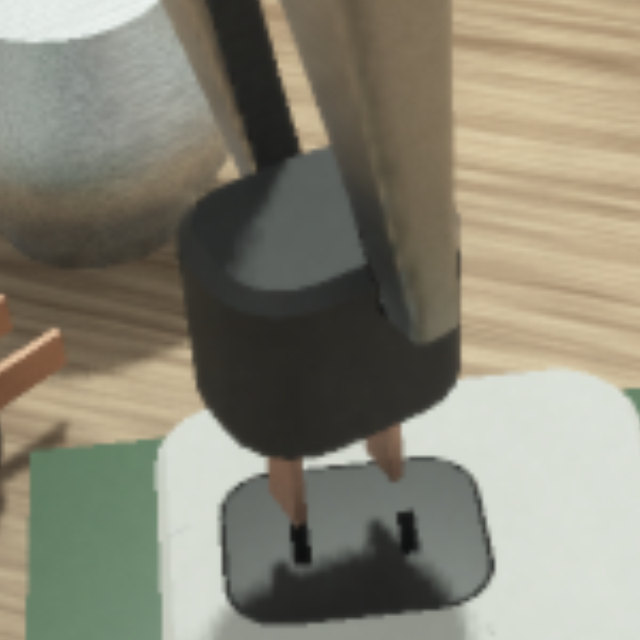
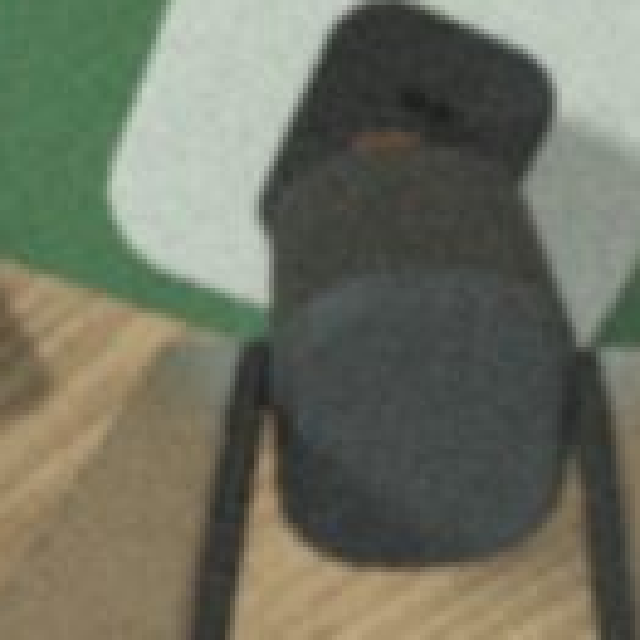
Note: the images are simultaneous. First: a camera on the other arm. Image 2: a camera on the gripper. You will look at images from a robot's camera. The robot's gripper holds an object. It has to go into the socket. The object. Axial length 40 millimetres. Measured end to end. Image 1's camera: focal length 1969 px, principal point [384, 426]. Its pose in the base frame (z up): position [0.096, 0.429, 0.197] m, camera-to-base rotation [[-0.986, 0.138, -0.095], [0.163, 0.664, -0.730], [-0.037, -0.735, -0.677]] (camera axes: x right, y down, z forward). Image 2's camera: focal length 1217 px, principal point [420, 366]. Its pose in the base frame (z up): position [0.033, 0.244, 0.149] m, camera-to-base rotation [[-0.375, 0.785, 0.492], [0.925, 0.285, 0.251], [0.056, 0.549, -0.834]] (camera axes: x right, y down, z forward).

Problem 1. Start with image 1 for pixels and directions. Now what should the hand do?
Swing the object's back end 2.5° away from the camera, pivoting on its tip. Turn it 24.1° clockwise, as seen from its back end. Shift the object 0.16 cm right and 0.15 cm toward the camera. Then slide it straight in.
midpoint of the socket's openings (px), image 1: [354, 537]
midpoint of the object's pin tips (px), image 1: [337, 487]
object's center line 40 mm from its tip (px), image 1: [316, 216]
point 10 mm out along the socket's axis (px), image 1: [350, 476]
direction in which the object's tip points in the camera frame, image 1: [0.03, 0.71, 0.71]
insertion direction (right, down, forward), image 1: [0.04, 0.74, 0.68]
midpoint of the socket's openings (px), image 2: [404, 161]
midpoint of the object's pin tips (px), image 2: [386, 197]
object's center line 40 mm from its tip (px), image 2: [426, 444]
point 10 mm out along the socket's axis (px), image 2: [409, 203]
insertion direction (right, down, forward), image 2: [-0.06, -0.55, 0.83]
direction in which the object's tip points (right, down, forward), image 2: [-0.09, -0.56, 0.82]
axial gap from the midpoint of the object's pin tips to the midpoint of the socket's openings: 0.70 cm
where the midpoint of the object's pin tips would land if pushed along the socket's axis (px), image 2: [384, 168]
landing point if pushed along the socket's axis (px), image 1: [340, 529]
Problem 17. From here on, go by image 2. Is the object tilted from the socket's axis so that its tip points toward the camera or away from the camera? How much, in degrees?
toward, 1.3°
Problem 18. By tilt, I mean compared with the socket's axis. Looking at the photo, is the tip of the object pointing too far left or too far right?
It's pointing too far left.
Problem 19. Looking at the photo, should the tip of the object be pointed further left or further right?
It should be pointed further right.
